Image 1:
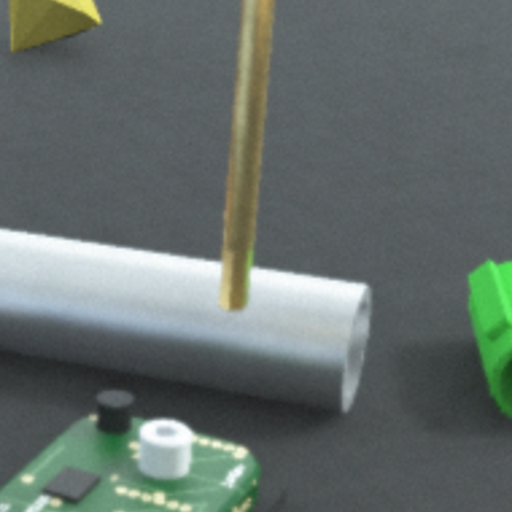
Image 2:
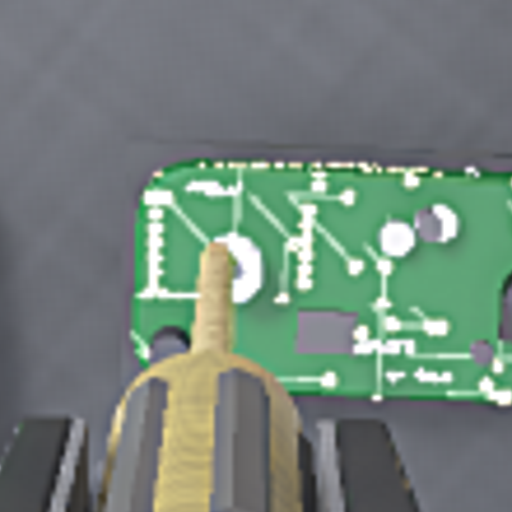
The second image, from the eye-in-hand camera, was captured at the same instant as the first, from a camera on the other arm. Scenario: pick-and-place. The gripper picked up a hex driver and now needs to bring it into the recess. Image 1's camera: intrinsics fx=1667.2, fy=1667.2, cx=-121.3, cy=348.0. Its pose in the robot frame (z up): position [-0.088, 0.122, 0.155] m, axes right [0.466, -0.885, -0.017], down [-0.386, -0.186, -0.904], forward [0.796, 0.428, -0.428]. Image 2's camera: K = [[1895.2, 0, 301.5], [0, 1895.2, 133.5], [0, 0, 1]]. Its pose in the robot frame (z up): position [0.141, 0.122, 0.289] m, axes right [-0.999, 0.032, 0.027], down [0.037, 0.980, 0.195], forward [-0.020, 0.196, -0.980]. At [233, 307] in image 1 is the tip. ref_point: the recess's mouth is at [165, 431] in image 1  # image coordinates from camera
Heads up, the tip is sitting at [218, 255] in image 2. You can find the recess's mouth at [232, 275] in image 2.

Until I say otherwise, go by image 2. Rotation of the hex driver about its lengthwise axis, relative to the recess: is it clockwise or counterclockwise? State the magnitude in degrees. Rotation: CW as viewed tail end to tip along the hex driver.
Can't tell exactly from this view: somewhere between 26° clockwise and 8° counterclockwise. I'd look again from closer, or from another side.
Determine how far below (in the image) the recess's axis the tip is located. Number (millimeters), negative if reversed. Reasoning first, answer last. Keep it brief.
Tip at [218, 255], recess at [232, 275]
Gap along the axis ≈ 23.6 mm
Pushed straight in, it lands at [221, 213]
Its miss has a component of 62.1 px toward the top of the picture
Scale that way ≈ 6.77 px/mm
Offset = 62.1 / 6.77 = 9.2 mm
Final answer: -9.2
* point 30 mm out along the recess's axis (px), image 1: [176, 262]
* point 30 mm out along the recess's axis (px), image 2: [230, 337]
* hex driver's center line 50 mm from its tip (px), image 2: [210, 379]
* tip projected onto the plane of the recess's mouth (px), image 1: [222, 440]
